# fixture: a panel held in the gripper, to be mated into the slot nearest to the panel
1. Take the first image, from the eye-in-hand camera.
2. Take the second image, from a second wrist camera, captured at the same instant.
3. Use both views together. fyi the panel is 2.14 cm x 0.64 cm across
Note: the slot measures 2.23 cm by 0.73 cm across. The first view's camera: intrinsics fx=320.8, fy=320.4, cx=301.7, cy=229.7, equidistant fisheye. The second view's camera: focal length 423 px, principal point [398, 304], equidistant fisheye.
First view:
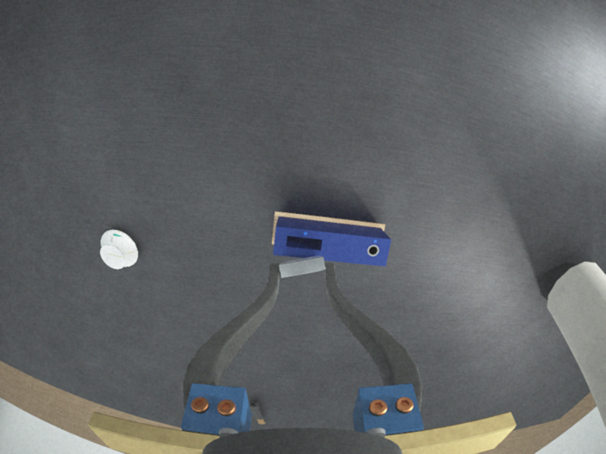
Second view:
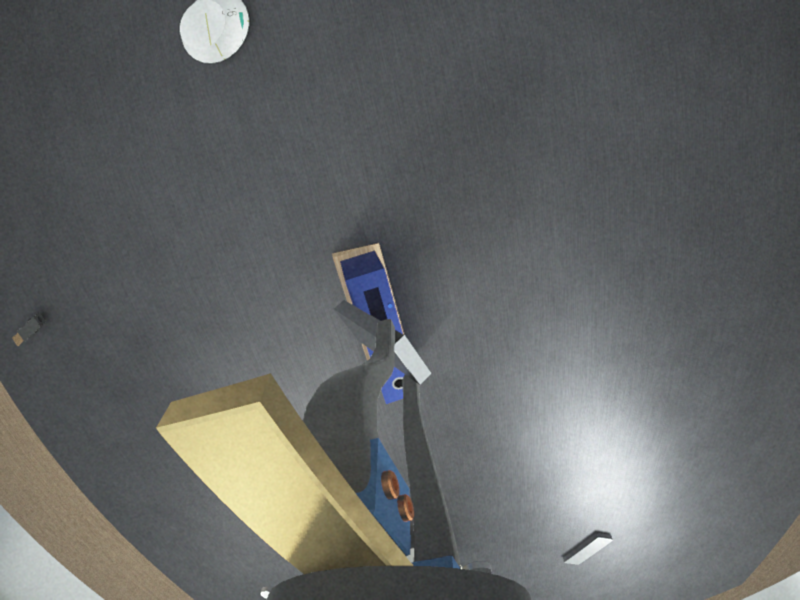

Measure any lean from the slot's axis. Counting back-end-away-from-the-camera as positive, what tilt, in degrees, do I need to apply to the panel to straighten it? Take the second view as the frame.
3 degrees
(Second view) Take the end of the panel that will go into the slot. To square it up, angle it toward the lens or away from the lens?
Toward the lens
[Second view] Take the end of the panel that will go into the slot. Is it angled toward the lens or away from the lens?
Away from the lens
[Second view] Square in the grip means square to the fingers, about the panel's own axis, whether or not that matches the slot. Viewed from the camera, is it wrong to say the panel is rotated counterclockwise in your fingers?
No
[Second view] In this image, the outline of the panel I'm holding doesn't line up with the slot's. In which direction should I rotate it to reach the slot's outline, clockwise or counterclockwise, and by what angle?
Clockwise, 17°.
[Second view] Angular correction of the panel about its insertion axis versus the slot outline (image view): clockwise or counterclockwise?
clockwise
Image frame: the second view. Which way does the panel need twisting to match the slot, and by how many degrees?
Clockwise, 17°
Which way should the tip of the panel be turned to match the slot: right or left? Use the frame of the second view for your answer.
Right
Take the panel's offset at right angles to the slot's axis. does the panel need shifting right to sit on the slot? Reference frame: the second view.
yes
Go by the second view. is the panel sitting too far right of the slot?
no
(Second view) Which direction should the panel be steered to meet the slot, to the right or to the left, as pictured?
It should be steered to the right.
